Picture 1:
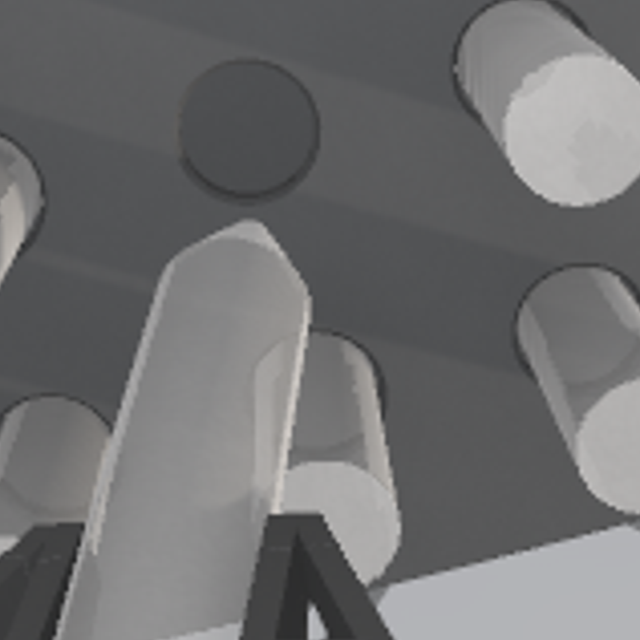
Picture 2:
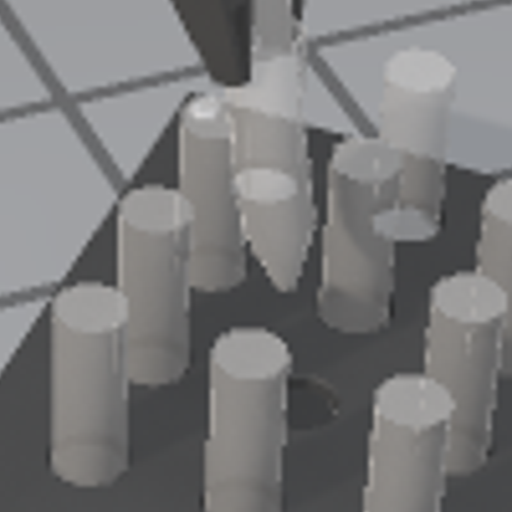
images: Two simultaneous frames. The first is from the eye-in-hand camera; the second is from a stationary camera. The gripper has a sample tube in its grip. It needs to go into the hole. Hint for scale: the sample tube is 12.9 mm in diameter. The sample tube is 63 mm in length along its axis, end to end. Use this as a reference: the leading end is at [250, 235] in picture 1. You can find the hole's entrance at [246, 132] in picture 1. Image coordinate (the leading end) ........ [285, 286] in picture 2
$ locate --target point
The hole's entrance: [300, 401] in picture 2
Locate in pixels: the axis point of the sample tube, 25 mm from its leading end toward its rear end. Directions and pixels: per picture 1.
[211, 397]
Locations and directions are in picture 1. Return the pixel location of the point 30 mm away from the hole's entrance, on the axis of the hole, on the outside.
[240, 200]
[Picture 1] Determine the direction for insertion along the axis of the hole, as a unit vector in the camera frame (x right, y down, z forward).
[-0.24, -0.19, 0.95]
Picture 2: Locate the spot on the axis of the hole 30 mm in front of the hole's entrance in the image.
[309, 273]
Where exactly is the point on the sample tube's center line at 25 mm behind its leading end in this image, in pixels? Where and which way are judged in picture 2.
[270, 156]
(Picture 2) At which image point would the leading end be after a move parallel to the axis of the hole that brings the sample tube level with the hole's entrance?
[278, 393]
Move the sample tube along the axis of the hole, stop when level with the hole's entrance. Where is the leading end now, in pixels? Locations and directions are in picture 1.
[253, 174]
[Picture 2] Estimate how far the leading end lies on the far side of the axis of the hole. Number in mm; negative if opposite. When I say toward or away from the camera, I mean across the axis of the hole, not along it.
1.6
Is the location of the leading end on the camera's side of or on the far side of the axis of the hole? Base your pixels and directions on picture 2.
Far side
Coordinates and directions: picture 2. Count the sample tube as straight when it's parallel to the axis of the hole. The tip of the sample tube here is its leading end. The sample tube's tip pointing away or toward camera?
toward
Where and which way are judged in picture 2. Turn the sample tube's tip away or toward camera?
away
